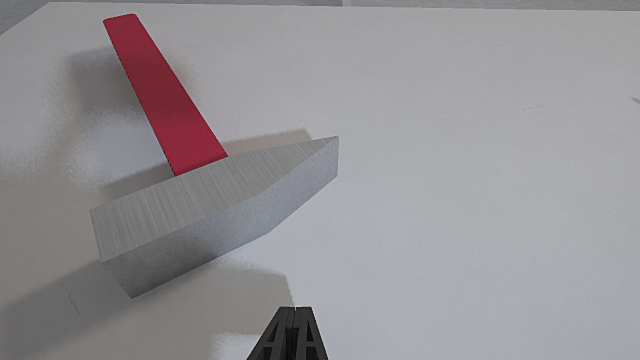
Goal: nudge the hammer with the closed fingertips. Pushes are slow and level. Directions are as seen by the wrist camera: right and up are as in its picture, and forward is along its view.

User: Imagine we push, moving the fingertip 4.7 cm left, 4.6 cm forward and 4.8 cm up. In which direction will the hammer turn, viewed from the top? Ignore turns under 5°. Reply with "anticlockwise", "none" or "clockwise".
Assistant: none
